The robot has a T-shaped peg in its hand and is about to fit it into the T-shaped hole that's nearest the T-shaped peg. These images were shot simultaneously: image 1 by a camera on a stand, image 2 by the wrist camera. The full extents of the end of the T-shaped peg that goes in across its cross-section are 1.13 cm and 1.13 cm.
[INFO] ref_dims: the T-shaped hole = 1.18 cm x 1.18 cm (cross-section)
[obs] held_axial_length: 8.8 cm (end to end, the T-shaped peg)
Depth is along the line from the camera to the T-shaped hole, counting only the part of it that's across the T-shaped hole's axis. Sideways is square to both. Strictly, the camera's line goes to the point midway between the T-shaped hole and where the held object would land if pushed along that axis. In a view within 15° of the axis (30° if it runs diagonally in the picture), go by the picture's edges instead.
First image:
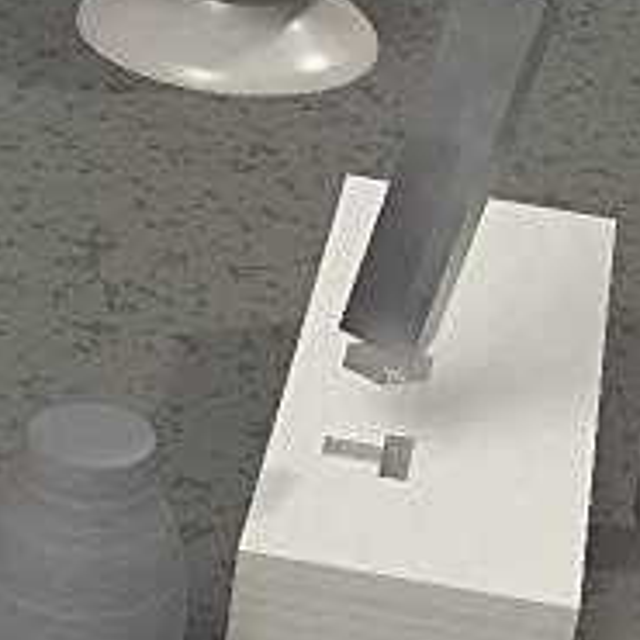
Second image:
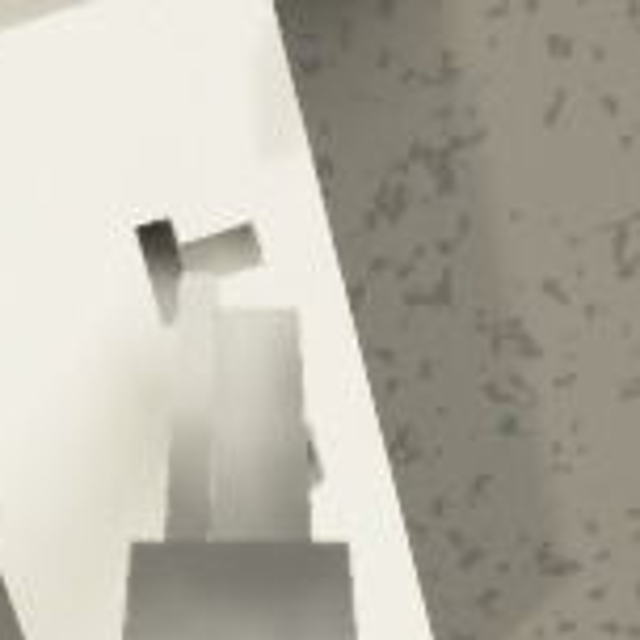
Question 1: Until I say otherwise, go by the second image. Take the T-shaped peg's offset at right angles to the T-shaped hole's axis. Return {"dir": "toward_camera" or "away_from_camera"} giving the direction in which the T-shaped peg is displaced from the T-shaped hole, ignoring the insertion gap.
{"dir": "toward_camera"}
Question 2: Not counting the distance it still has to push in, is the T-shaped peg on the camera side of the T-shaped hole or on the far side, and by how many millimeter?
On the camera side, 0.9 mm.
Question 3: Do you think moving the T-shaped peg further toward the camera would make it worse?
Yes
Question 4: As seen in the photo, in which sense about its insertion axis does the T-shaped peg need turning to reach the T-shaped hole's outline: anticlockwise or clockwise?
anticlockwise
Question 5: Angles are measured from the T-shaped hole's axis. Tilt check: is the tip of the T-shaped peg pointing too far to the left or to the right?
right
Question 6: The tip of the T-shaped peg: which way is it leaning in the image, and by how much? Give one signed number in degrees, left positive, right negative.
-8.8°
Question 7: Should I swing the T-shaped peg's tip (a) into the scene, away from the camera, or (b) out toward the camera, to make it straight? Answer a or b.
b
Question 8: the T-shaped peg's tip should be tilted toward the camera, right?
yes
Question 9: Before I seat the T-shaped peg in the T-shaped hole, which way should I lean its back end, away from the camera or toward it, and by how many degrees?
Away from the camera, by 9.0 degrees.
